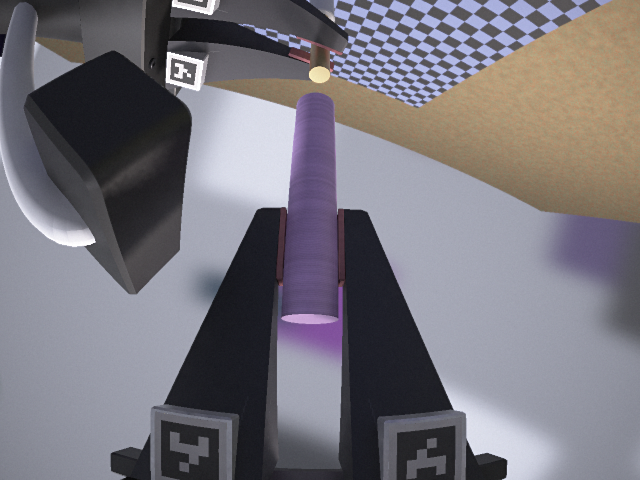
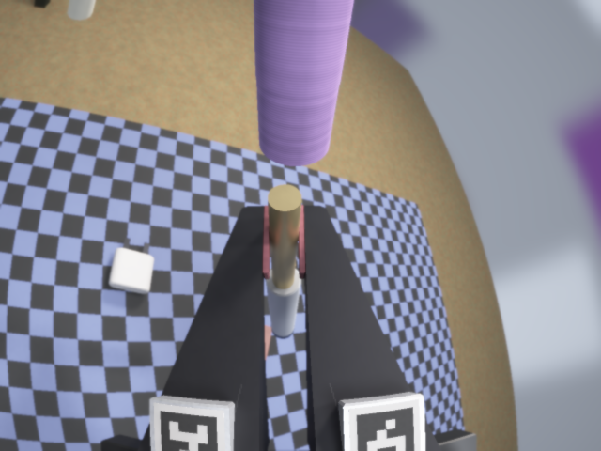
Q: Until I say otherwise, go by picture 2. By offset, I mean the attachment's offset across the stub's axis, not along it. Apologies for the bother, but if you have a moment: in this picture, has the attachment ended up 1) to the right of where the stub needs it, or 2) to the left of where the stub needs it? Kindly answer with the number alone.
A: 1

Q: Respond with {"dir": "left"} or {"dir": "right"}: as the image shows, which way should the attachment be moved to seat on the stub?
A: {"dir": "left"}

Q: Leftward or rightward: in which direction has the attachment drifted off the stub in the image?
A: Rightward
